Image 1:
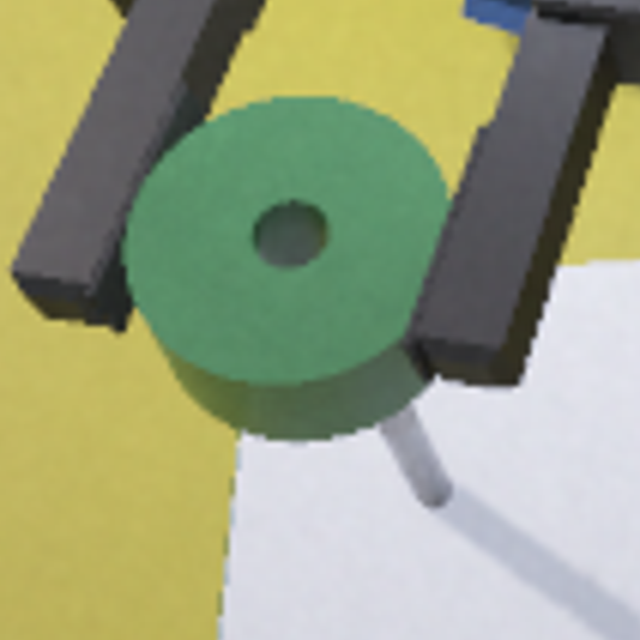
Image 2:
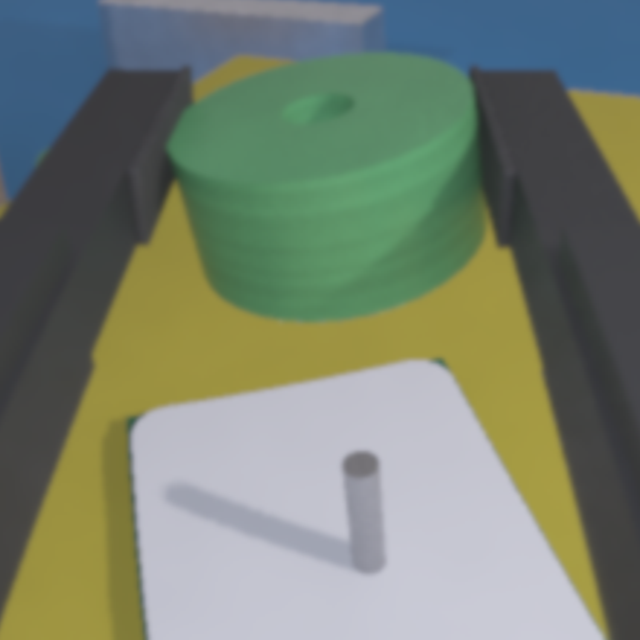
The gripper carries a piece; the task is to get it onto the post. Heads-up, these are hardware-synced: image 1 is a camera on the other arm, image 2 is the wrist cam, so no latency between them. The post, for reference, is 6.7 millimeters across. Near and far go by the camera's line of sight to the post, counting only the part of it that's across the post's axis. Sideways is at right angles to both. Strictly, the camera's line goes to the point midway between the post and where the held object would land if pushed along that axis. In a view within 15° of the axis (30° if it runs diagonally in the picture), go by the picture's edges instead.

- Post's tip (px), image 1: (395,417)
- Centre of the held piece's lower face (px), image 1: (315,300)
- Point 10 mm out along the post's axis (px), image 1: (381,391)
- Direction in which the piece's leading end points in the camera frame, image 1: [-0.06, 0.48, 0.87]
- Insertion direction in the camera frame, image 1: [0.03, 0.51, 0.86]
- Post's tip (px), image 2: (360,464)
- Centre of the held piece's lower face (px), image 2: (343,235)
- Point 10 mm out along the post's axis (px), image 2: (357,425)
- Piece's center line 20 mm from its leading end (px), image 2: (318,112)
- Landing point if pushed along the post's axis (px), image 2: (361,451)
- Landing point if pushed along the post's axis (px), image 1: (389,435)
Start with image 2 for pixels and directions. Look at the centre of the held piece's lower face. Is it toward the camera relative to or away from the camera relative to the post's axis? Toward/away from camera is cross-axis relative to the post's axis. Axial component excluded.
Away
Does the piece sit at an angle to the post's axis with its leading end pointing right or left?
Right
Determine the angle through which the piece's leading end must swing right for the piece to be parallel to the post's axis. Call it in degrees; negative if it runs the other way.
-6
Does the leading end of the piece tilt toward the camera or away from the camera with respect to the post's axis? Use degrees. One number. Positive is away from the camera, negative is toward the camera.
-1
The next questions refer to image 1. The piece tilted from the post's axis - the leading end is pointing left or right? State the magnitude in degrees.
Left, 4°
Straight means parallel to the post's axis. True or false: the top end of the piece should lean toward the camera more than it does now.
False
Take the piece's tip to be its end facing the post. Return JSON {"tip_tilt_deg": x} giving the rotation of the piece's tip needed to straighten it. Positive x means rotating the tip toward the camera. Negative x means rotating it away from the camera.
{"tip_tilt_deg": 5}
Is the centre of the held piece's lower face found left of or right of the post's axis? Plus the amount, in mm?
Left, 2.2 mm
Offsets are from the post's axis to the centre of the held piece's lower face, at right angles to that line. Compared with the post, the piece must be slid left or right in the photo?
Right
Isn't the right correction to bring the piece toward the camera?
No
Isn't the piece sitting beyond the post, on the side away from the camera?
No
